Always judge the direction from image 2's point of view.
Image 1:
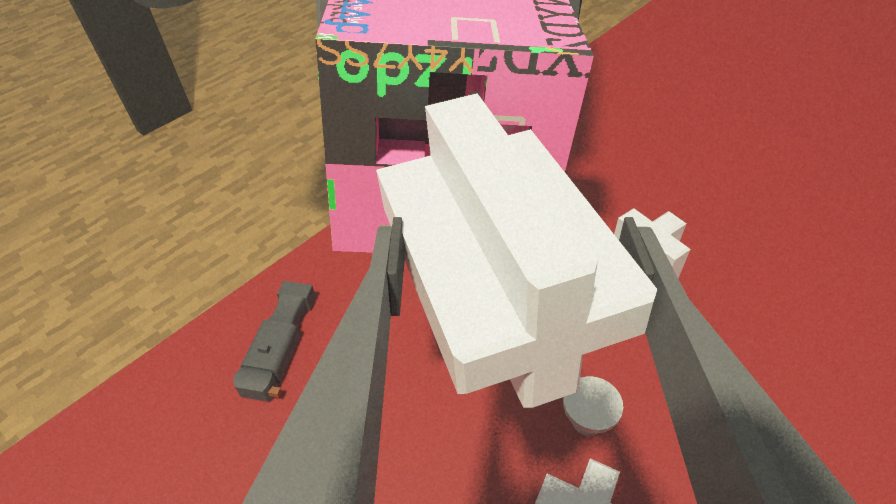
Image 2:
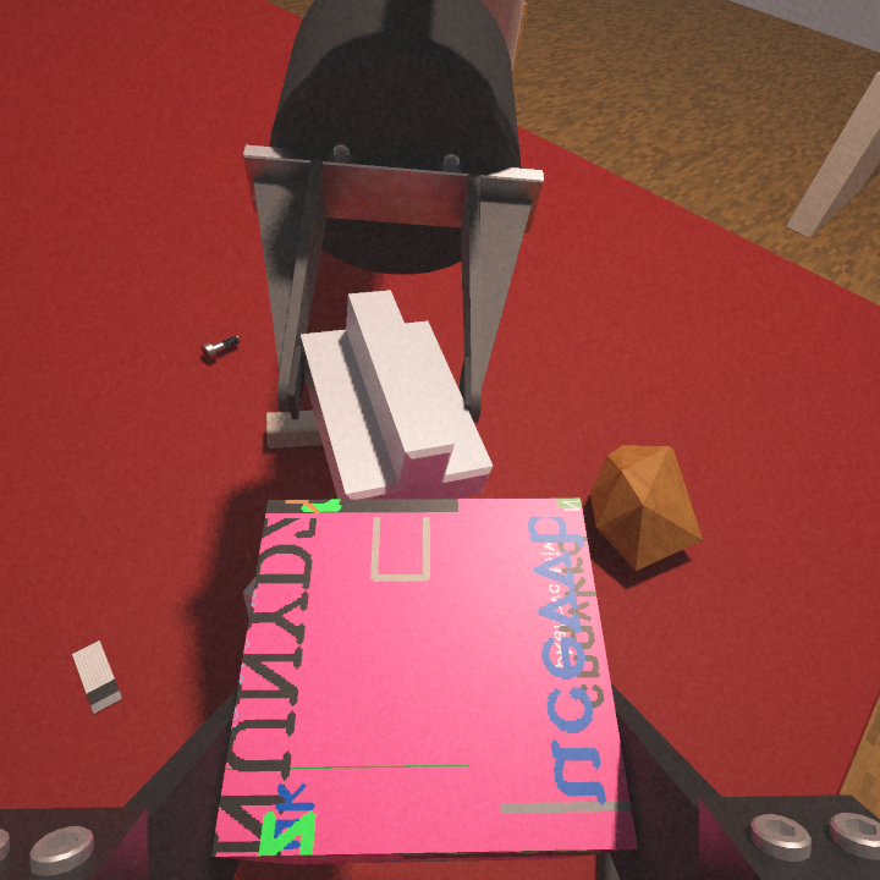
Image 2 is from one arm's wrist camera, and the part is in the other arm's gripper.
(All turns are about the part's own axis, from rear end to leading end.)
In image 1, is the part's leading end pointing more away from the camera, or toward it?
Away

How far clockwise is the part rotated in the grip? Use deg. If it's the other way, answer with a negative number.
4

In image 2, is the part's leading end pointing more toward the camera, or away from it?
Toward

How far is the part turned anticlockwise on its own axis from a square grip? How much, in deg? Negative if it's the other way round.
-4
